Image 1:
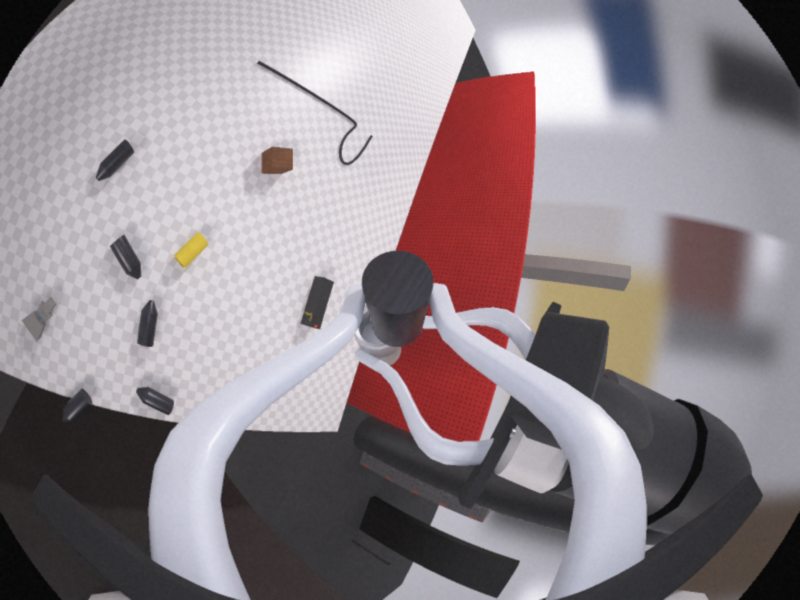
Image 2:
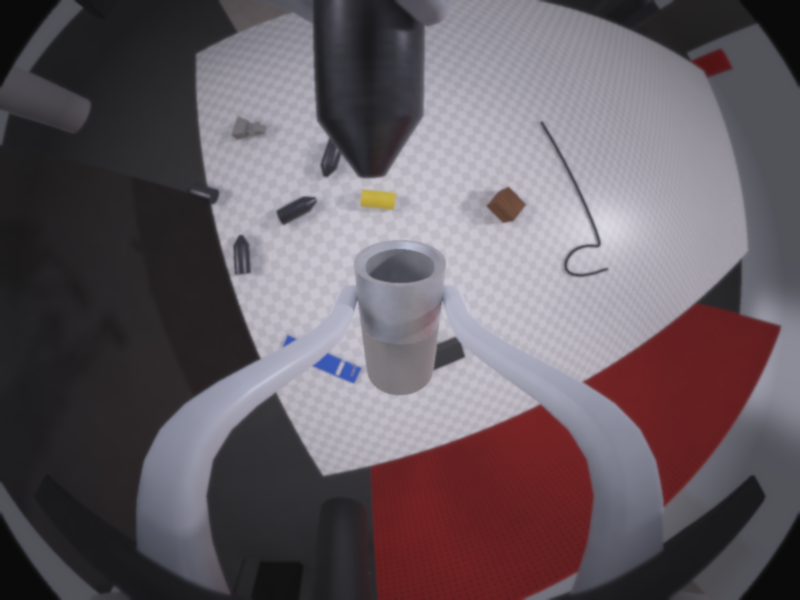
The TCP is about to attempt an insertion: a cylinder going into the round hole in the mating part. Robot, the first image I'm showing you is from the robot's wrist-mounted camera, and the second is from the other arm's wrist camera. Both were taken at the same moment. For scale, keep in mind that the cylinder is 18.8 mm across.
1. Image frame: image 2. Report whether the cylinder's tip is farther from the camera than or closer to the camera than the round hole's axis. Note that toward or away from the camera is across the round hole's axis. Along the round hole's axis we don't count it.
Closer
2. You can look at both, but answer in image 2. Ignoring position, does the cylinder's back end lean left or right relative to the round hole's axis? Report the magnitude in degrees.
0°
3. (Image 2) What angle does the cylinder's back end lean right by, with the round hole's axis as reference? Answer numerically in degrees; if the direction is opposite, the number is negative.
0
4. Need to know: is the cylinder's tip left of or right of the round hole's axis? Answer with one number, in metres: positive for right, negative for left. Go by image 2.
-0.006
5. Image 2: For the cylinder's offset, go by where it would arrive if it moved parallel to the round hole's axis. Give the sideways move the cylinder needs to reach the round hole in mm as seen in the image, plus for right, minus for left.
+6 mm
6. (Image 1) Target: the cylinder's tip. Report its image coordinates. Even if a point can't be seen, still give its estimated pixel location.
[397, 331]
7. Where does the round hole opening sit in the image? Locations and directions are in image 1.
[376, 325]
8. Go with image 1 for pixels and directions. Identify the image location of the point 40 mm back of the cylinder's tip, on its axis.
[397, 285]
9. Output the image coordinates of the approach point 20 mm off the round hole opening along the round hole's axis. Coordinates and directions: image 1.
[373, 310]
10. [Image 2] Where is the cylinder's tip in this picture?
[372, 175]
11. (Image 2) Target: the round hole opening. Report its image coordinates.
[400, 259]
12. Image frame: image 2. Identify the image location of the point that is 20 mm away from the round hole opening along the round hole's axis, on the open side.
[400, 189]
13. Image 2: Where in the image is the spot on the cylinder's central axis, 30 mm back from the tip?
[368, 20]
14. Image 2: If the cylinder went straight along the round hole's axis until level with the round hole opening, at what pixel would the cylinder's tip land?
[377, 292]
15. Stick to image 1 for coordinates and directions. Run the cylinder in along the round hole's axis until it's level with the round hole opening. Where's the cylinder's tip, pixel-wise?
[397, 348]
